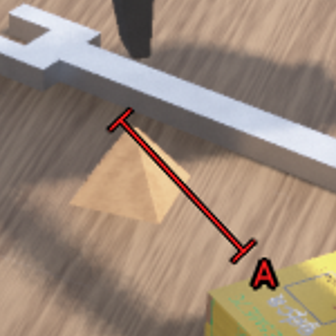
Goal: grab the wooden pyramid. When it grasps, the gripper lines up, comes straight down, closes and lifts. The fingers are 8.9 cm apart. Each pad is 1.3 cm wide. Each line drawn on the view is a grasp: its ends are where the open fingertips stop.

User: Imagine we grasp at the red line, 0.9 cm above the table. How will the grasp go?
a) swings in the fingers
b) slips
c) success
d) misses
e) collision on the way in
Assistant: b
